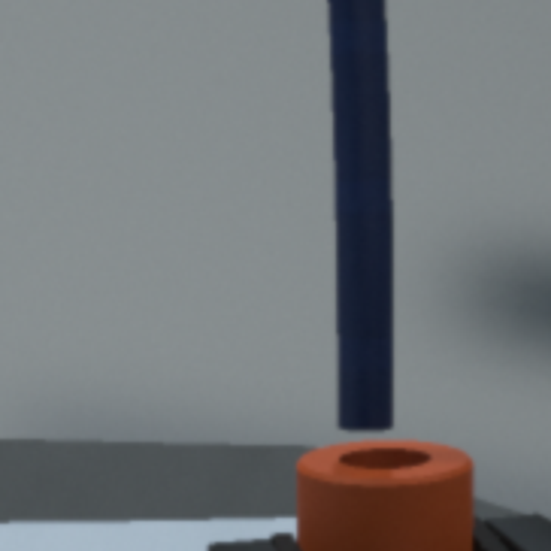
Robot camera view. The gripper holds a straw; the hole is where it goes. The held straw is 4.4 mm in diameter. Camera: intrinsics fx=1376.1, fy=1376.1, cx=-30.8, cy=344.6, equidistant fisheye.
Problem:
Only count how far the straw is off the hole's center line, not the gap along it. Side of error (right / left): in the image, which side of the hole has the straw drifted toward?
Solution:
Left
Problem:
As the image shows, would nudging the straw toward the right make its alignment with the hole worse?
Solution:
No
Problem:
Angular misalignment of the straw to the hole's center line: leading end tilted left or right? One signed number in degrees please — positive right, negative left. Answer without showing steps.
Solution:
-1
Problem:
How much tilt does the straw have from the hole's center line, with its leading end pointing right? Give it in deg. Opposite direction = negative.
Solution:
-1
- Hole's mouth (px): (384,458)
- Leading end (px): (365,426)
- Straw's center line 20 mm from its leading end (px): (362,162)
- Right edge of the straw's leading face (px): (393,426)
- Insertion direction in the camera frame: [0.07, 0.99, 0.13]
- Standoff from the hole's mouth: 2.2 mm
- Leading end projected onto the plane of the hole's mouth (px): (365,454)
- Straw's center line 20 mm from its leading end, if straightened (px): (356,162)
